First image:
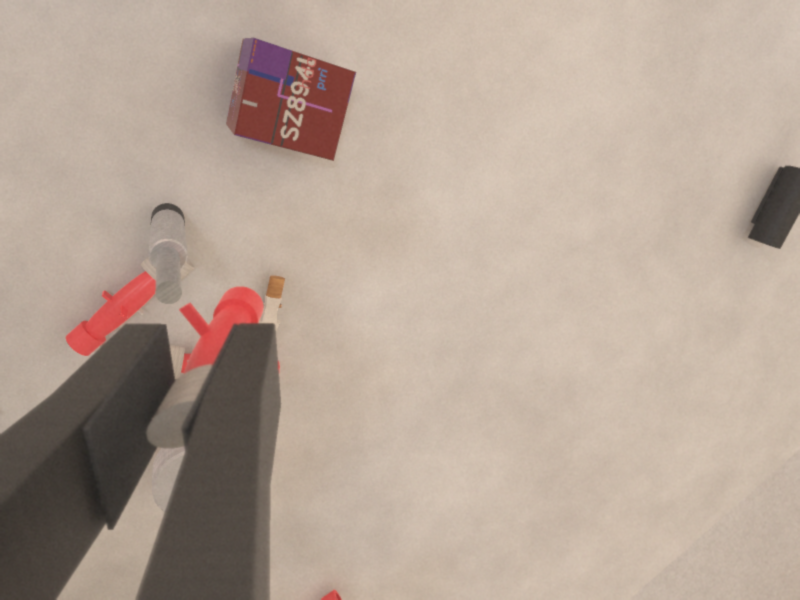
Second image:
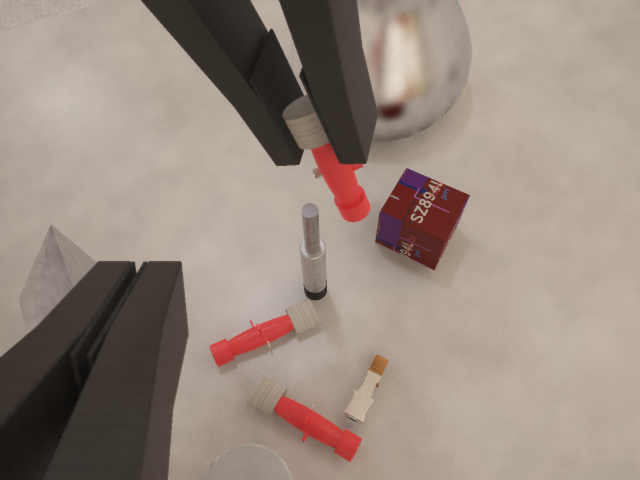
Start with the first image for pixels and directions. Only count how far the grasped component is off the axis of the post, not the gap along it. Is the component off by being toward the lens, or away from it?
Away from the lens, 2.6 mm.
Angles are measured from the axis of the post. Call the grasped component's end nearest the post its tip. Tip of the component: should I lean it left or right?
Left.
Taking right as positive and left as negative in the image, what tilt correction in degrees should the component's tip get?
-18°
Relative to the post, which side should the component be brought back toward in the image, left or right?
Left
